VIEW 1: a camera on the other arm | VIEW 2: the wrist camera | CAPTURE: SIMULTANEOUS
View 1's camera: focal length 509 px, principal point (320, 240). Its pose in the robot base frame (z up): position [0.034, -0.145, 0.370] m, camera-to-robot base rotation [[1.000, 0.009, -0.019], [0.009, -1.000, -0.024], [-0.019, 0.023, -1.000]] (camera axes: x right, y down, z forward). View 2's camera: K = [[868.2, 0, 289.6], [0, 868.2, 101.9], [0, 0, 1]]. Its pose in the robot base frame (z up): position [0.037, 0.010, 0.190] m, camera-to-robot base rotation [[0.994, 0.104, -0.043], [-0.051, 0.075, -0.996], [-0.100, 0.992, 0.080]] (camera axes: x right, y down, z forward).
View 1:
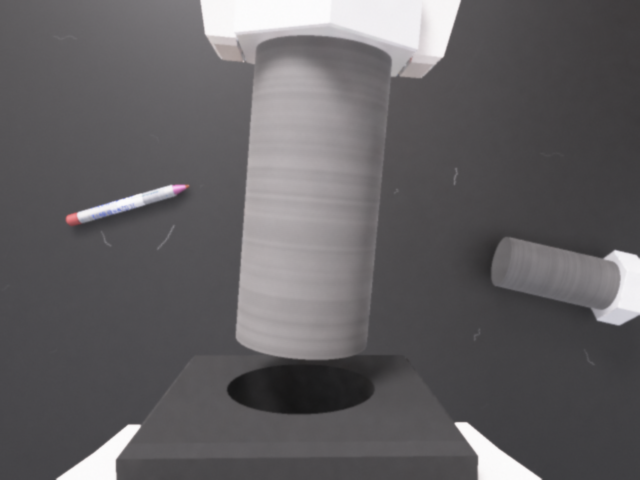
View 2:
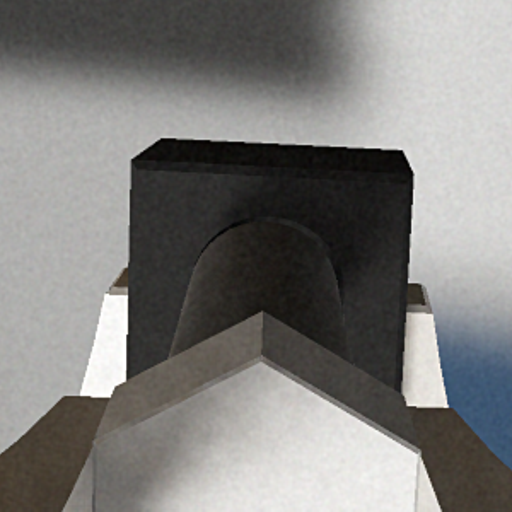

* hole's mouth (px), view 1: (301, 385)
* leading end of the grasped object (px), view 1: (301, 338)
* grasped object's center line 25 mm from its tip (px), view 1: (309, 236)
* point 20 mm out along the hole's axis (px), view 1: (301, 302)
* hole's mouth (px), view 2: (267, 292)
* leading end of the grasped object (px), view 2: (263, 293)
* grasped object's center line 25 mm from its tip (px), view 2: (261, 341)
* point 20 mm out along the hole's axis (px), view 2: (259, 323)
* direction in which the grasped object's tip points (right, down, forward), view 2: [-0.02, -0.14, 0.99]
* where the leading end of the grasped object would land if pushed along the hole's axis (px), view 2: (267, 278)
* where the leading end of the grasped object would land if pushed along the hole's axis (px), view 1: (301, 381)
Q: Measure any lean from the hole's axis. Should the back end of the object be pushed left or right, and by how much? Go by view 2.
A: Left, 4.4°
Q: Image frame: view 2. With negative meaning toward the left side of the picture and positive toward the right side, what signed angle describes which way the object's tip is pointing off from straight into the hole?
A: -4.4°
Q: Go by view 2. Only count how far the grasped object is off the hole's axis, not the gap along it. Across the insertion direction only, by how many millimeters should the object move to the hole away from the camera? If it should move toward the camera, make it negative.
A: +3.1 mm
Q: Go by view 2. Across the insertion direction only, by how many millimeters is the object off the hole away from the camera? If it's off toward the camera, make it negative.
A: -3.1 mm
